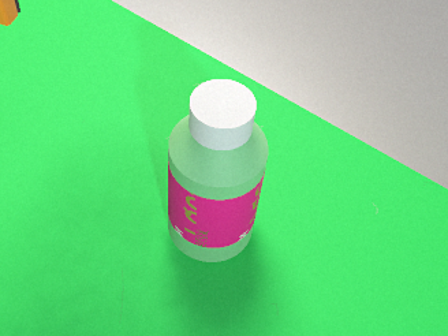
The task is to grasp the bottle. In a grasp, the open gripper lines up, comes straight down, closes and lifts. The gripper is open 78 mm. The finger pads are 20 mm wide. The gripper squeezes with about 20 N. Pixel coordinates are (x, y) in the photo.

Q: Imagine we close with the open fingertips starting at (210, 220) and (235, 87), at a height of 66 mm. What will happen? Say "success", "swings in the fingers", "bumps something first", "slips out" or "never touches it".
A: success
